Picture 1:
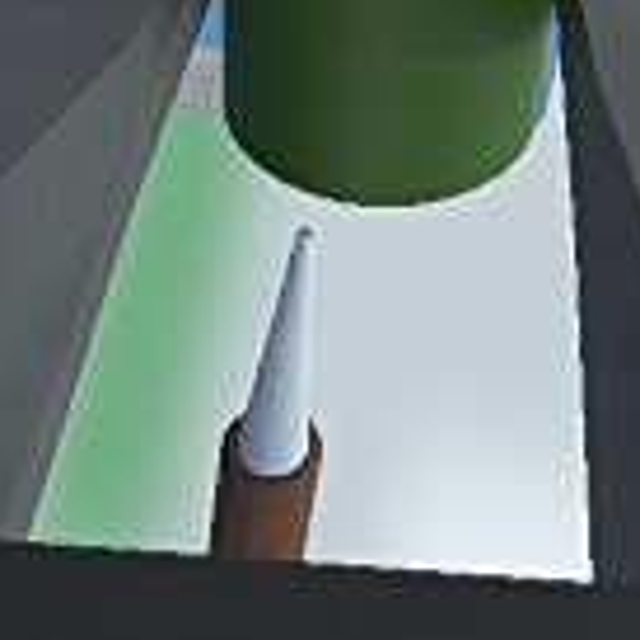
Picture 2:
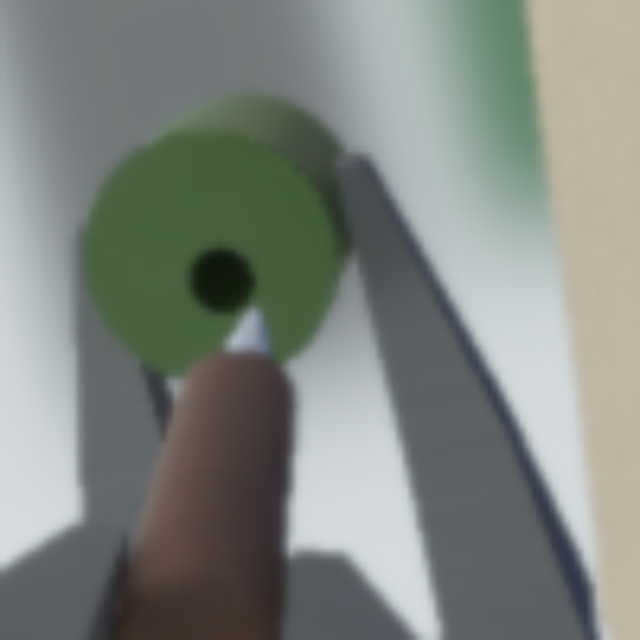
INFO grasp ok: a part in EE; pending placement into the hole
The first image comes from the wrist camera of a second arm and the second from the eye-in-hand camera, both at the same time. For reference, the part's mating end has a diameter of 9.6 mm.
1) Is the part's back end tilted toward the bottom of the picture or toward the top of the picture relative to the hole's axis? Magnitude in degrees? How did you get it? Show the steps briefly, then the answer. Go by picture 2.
Tip at (254, 316)
50 mm back along its center line: (233, 436)
If it were straight, that would be at (190, 429)
The difference has a component of 5.8 px toward the bottom of the picture
At about 8.7 px/mm, that's 5.8 / 8.7 = 0.7 mm
Its back end leans asin(0.7 / 50) = 1° that way, so its tip points toward the top of the picture
So: 1° down
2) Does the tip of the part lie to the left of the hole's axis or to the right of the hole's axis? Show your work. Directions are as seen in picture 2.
Tip at (254, 316), hole at (221, 281)
Gap along the axis ≈ 18.1 mm
Pushed straight in, it lands at (272, 285)
Its miss has a component of 50.6 px to the right
Scale that way ≈ 6.74 px/mm
Offset = 50.6 / 6.74 = 7.5 mm
So: right
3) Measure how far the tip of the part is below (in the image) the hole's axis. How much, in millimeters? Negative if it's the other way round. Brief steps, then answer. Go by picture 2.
Tip at (254, 316), hole at (221, 281)
Gap along the axis ≈ 18.1 mm
Pushed straight in, it lands at (272, 285)
Its miss has a component of 3.6 px toward the bottom of the picture
Scale that way ≈ 6.69 px/mm
Offset = 3.6 / 6.69 = 0.5 mm
So: 0.5
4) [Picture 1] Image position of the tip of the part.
(305, 232)
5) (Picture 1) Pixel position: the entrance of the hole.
(371, 109)
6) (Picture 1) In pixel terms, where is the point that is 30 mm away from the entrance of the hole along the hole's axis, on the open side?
(360, 291)
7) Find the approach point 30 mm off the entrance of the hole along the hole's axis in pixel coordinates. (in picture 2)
(185, 333)
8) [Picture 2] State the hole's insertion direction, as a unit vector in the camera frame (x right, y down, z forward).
[0.10, -0.36, 0.93]
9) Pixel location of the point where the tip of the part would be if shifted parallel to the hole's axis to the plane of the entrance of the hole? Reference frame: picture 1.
(308, 117)
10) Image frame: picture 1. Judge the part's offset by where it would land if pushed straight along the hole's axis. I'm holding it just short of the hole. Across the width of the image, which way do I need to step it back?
To the right.
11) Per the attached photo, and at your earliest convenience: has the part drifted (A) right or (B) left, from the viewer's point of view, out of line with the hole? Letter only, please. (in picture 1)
B
